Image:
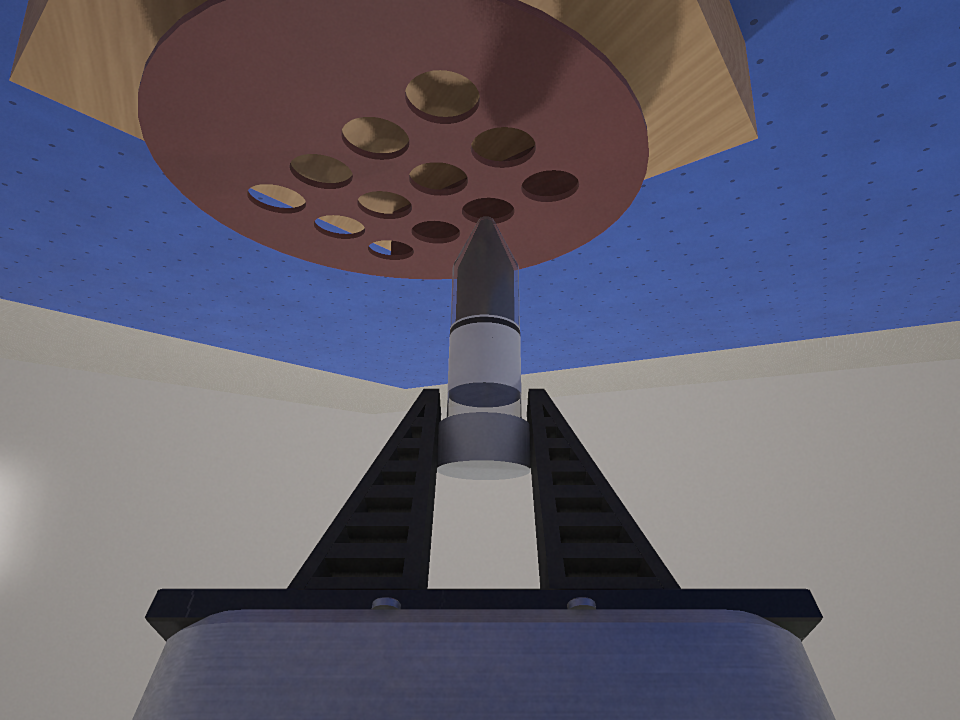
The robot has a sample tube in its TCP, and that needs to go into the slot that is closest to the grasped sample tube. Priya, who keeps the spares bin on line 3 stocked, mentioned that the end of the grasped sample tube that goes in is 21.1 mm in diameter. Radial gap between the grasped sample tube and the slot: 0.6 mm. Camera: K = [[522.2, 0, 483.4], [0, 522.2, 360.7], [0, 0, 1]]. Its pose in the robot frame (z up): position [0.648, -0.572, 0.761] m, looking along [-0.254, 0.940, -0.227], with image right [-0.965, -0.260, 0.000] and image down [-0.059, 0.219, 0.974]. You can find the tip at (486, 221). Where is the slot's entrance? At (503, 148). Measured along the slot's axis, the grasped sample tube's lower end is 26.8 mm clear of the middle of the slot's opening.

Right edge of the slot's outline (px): (535, 148)
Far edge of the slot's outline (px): (502, 167)
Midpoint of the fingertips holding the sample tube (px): (483, 401)
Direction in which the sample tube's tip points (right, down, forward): [0.01, -0.92, 0.40]
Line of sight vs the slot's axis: 54.7°
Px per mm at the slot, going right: 2.9
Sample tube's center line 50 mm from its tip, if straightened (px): (486, 368)
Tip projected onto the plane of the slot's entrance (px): (486, 150)

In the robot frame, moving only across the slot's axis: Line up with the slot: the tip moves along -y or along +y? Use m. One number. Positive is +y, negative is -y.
-0.0024

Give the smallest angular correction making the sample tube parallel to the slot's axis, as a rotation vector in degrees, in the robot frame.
[-10, -3, 0]

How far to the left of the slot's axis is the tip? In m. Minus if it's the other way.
0.0059

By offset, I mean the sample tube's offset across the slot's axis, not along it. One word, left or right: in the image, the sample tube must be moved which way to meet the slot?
right

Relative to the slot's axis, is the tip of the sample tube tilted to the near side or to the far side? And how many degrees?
Far side, 10.5°

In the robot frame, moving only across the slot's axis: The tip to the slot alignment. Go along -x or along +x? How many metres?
-x, 0.0054 m

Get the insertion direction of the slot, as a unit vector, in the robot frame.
[0.00, 0.00, -1.00]

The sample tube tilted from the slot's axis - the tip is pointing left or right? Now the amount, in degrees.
Right, 0.3°

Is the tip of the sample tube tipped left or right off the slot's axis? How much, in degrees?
Right, 0.3°
